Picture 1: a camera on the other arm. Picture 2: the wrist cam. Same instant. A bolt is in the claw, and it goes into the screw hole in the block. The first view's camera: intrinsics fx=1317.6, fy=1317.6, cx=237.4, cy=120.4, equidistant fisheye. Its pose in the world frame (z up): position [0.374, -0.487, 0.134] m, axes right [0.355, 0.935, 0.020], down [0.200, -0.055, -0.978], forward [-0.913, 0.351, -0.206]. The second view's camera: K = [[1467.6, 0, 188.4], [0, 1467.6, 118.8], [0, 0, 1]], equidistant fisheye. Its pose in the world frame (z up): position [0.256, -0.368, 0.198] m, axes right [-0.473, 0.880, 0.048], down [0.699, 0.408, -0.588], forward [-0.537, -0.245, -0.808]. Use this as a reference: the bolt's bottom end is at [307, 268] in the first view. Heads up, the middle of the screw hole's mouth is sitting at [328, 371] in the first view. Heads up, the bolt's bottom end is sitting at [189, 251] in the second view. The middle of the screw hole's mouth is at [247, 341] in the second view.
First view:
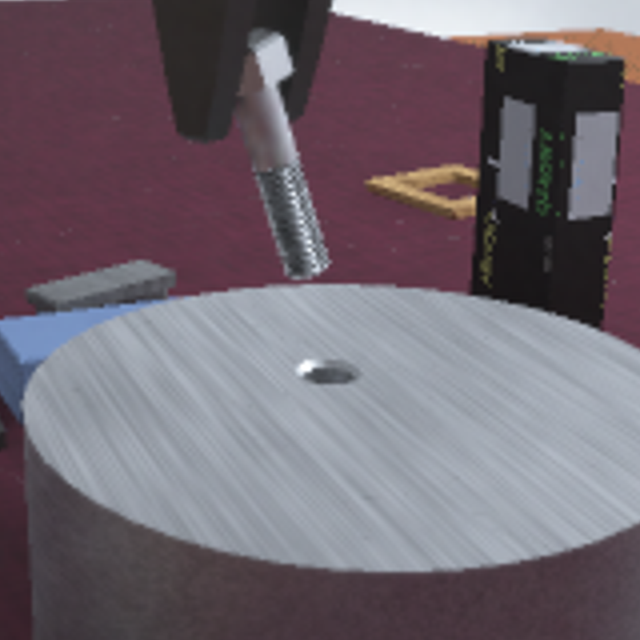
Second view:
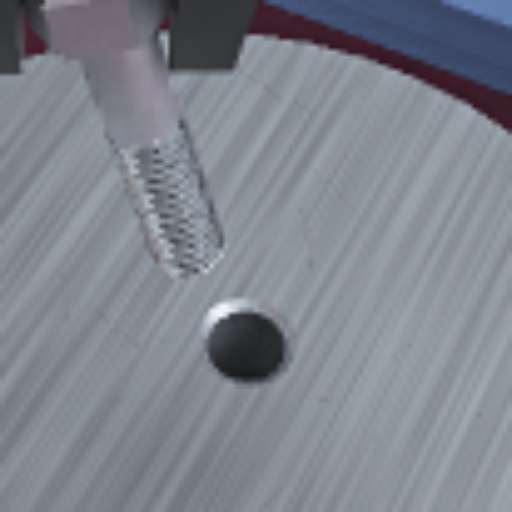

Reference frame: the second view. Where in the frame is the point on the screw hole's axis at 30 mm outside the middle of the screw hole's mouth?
[271, 204]
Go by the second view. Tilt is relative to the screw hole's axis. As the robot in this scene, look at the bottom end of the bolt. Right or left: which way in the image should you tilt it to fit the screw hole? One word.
left
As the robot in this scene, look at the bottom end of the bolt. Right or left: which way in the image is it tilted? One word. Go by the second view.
right
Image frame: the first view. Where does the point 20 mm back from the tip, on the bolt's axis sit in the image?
[274, 161]
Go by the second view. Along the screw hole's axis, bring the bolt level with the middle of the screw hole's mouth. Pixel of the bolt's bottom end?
[181, 343]
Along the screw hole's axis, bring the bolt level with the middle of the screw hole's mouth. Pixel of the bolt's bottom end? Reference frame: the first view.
[303, 385]
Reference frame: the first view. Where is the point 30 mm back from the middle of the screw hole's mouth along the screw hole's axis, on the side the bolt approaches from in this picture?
[335, 209]
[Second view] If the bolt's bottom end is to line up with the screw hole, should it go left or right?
Right
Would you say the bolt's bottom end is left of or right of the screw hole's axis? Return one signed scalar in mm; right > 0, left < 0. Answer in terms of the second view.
-7.7
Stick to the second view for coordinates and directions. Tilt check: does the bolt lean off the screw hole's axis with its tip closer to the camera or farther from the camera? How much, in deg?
8° closer
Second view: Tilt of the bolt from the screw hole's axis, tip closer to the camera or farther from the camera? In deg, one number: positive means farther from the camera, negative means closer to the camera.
-8
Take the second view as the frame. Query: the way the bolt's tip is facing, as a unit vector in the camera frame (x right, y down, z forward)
[0.23, 0.70, 0.68]
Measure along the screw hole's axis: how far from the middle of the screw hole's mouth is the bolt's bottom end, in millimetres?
21.4 mm
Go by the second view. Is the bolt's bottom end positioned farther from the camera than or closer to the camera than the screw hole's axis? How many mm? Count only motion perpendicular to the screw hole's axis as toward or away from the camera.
1.5 mm closer
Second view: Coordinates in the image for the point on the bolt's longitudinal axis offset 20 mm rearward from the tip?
[142, 117]
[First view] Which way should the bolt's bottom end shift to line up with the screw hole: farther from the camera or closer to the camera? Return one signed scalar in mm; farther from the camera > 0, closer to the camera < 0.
+6.5
